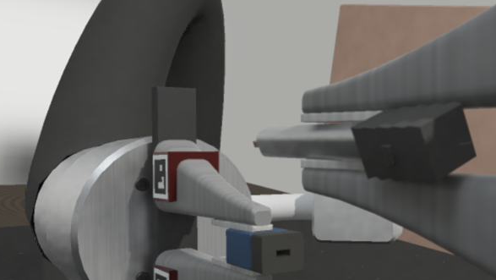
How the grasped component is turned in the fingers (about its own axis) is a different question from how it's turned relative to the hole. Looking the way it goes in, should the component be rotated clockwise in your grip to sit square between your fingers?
Yes
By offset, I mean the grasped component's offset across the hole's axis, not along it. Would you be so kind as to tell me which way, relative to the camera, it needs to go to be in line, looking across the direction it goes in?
Away from the camera
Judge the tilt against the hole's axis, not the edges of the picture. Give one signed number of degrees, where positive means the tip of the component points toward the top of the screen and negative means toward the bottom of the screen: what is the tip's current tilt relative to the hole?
2
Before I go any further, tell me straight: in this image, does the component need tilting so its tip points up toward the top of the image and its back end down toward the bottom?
No
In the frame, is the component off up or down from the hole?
up
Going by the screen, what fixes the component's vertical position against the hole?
Bring it lower
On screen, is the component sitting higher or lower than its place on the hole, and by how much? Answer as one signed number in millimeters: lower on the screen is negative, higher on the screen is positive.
+28.0 mm
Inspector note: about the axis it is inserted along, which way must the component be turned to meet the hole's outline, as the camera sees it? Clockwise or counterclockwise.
clockwise
